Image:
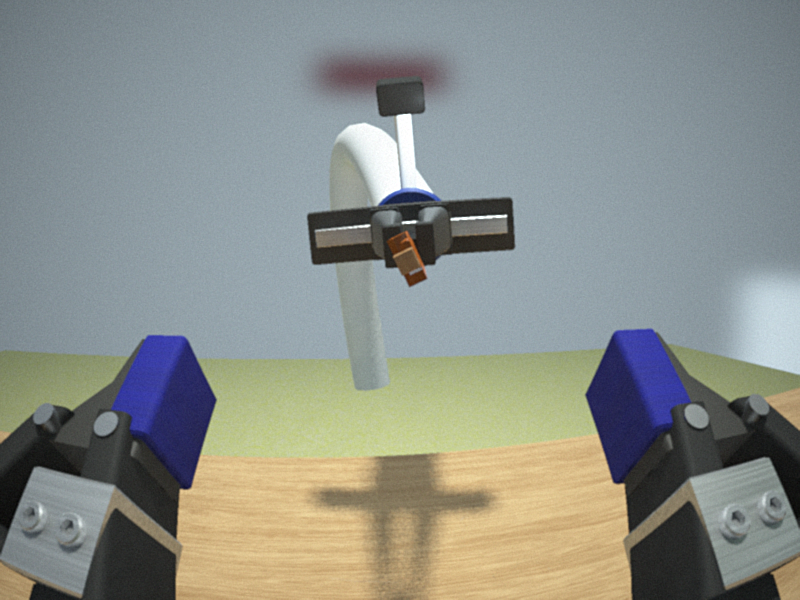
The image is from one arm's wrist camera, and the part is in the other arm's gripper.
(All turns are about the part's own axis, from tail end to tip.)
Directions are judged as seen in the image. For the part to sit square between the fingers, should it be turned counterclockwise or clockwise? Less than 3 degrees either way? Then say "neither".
clockwise
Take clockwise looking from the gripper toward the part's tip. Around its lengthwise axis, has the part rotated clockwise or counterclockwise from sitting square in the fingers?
clockwise
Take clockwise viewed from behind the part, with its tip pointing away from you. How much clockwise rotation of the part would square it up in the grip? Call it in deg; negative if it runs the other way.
-21
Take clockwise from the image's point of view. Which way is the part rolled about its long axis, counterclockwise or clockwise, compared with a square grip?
counterclockwise
